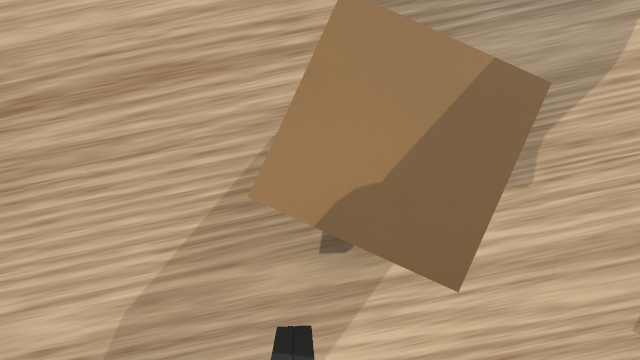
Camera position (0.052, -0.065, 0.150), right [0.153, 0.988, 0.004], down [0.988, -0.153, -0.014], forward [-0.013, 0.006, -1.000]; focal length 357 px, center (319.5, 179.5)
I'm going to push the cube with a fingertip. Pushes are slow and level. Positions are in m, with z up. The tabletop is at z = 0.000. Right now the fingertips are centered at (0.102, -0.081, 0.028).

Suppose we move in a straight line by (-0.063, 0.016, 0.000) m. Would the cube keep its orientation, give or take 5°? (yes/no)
no
